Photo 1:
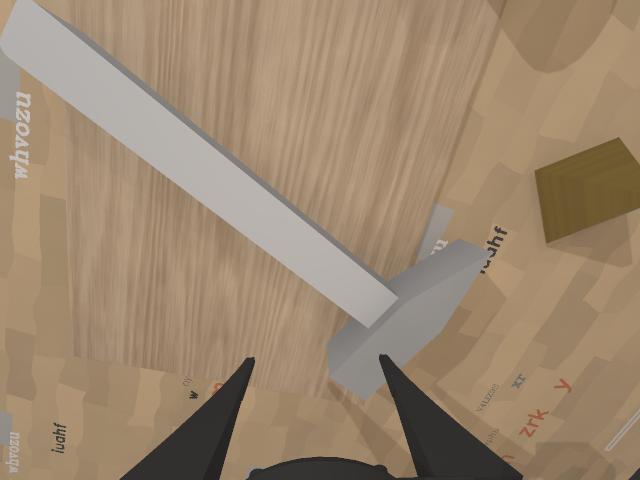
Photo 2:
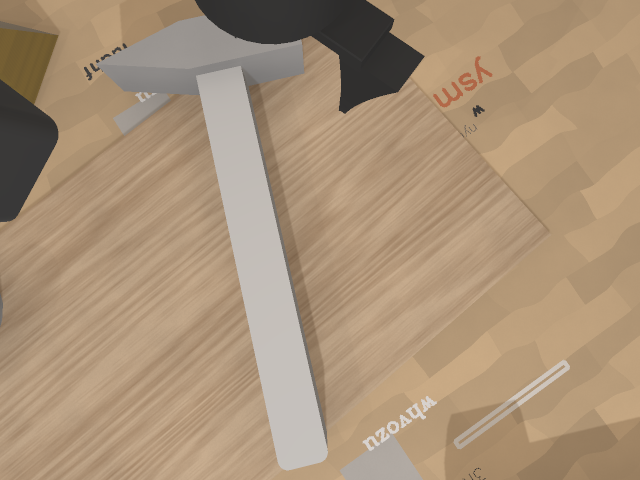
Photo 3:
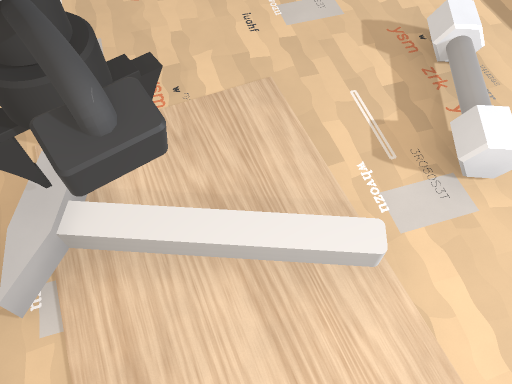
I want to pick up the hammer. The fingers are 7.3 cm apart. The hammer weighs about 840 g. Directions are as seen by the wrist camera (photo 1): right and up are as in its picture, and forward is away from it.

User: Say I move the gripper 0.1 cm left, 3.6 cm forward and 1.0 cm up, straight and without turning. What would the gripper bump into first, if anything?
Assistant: The hammer

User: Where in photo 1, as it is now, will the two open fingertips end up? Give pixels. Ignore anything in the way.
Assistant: (267, 321) and (365, 319)

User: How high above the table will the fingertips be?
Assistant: 0.3 cm
